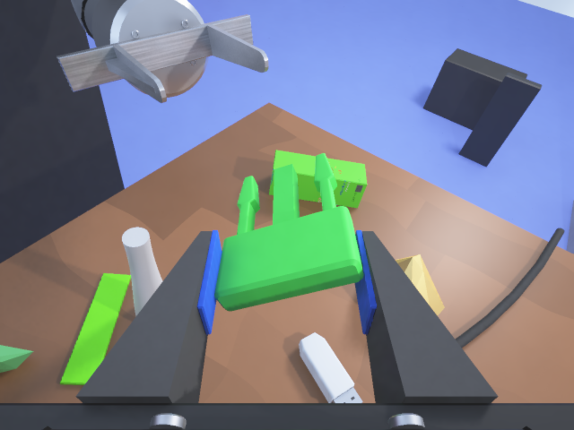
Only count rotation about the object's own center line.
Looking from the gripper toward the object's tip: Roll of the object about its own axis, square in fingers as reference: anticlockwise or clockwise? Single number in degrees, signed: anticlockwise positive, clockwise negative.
20.0
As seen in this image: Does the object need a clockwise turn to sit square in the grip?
yes
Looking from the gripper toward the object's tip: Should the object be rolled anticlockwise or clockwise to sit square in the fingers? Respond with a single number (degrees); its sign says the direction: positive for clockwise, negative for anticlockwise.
20.0
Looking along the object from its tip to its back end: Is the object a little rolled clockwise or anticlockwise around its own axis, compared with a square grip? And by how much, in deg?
clockwise, 20.0°
